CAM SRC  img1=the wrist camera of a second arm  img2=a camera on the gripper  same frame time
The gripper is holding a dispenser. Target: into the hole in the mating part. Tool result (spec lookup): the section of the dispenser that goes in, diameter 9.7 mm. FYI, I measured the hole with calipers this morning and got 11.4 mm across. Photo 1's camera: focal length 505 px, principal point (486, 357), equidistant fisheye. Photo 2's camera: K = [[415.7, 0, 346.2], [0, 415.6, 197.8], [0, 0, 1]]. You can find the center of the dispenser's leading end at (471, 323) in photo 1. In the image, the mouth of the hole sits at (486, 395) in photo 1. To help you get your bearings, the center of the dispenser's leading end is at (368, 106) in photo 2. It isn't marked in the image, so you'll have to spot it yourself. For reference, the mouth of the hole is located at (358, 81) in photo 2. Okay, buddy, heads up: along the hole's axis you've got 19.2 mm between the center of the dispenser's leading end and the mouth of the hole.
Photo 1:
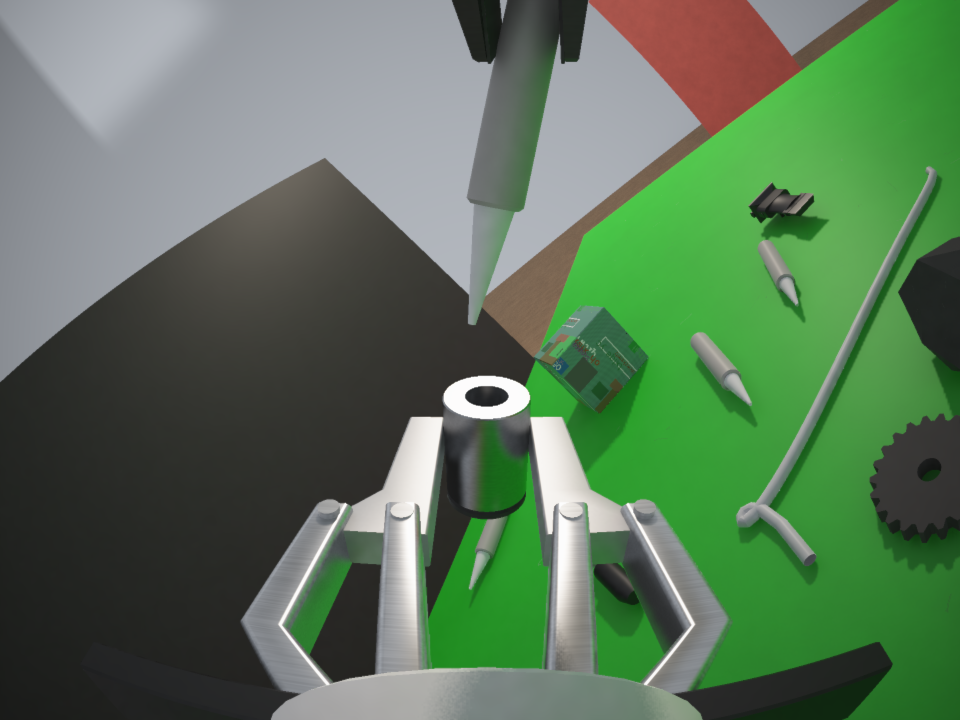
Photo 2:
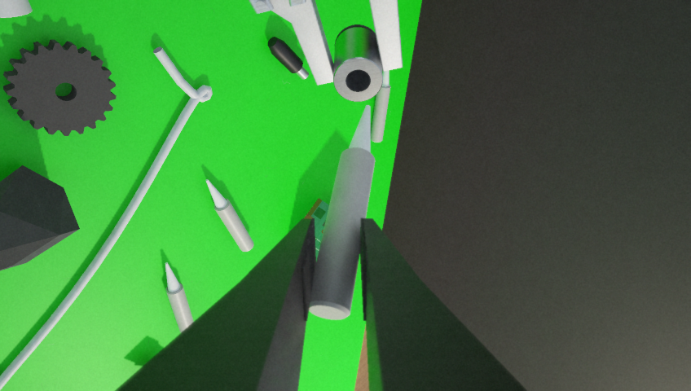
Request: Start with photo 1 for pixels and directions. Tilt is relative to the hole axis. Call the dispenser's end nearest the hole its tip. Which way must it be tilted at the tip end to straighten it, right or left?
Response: right
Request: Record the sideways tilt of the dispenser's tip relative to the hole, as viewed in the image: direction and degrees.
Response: Left, 11°
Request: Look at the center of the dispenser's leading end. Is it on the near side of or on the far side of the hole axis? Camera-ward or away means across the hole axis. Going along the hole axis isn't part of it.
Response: far side
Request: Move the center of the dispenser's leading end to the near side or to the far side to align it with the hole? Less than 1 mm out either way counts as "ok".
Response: near side
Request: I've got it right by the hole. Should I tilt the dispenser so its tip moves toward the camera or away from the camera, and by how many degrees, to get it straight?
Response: Tip away from the camera, 6°
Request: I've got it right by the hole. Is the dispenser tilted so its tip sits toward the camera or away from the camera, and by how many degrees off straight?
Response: Tip toward the camera, 6°
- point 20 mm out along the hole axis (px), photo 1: (486, 322)
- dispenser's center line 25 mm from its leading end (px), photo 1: (491, 222)
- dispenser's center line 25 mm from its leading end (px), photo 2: (359, 150)
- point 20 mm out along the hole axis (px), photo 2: (359, 106)
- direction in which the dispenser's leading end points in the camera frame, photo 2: [0.16, -0.81, 0.56]
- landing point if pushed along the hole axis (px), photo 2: (366, 82)
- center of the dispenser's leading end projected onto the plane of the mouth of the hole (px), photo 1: (472, 393)
